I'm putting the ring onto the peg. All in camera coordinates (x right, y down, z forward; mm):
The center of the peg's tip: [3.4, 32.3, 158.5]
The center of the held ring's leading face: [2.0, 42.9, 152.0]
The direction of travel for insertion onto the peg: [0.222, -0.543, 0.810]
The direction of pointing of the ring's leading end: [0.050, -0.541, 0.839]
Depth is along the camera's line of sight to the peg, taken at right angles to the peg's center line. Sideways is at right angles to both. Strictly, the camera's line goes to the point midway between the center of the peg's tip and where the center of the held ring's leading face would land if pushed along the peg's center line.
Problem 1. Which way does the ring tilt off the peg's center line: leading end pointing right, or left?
Left
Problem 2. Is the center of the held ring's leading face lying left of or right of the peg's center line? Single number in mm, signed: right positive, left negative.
+2.1
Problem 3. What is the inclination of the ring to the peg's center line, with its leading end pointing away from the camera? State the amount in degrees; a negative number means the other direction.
+3
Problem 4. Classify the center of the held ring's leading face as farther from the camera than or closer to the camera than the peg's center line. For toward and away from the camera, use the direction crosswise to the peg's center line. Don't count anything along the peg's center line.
Farther
